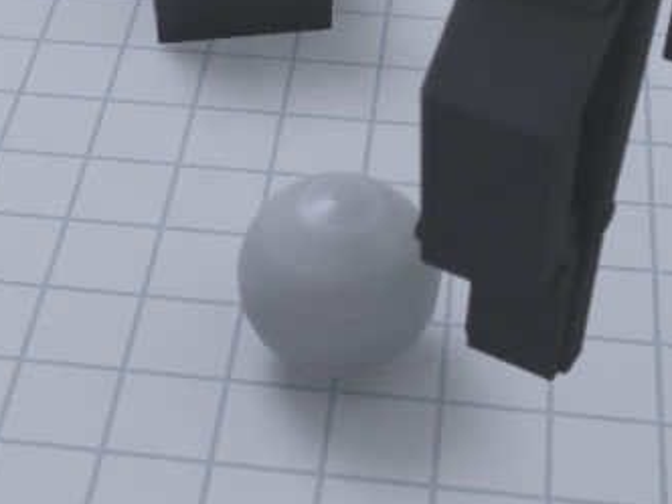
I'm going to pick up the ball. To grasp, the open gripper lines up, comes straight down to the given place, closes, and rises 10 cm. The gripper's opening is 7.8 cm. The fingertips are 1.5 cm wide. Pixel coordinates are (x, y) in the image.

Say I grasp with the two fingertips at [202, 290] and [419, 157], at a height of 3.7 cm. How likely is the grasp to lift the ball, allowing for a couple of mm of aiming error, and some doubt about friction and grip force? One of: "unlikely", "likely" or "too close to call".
too close to call
